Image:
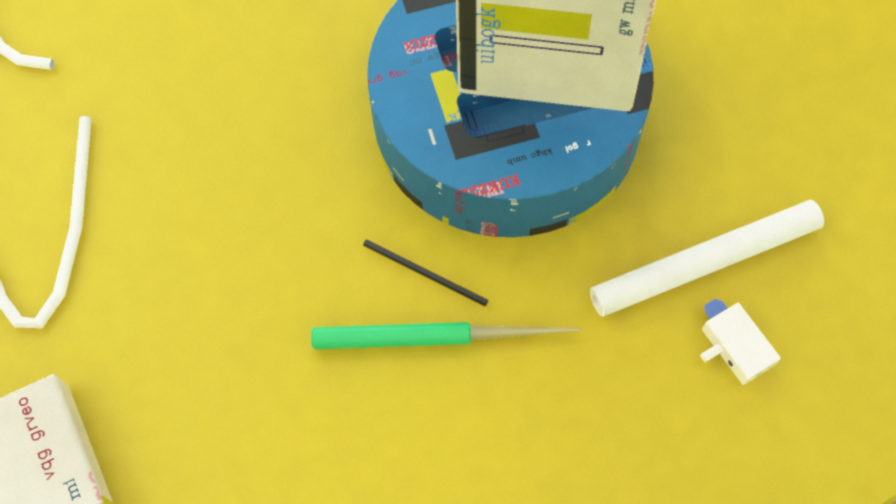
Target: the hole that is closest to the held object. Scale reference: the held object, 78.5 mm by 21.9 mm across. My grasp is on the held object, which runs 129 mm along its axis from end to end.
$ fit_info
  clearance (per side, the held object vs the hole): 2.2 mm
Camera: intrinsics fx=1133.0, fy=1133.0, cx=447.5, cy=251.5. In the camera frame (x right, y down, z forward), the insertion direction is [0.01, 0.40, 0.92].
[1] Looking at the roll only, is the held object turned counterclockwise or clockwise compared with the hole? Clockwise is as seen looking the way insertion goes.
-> Clockwise
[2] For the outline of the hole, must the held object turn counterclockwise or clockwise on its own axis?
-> Counterclockwise
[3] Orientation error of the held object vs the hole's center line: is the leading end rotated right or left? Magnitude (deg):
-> Right, 1°
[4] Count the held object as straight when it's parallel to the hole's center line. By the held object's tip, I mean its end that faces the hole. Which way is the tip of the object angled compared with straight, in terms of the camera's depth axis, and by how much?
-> Toward the camera, 2°
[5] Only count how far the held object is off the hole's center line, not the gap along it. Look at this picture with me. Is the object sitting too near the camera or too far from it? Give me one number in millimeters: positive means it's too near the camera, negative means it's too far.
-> +11 mm
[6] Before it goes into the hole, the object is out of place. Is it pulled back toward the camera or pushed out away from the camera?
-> Pulled back
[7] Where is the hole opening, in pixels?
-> [543, 96]
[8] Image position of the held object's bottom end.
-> [547, 83]
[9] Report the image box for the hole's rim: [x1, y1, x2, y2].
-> [453, 53, 634, 140]
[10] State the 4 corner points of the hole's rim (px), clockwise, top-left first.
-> [453, 94], [615, 53], [634, 97], [469, 140]
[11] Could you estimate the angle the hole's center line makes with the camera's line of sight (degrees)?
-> 31°
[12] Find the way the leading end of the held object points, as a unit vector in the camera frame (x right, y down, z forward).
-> [0.02, 0.44, 0.90]
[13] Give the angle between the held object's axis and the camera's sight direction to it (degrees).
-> 35°
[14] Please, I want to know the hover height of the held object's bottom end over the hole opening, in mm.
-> 30 mm
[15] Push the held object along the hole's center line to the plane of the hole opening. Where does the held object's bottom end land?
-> [542, 116]
